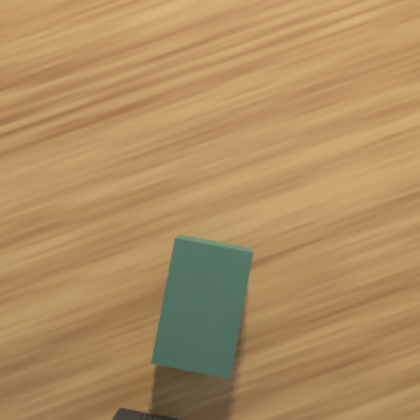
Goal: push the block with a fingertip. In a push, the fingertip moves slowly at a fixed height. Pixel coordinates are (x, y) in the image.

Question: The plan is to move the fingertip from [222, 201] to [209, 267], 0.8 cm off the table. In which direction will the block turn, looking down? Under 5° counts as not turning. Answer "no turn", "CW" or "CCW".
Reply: no turn
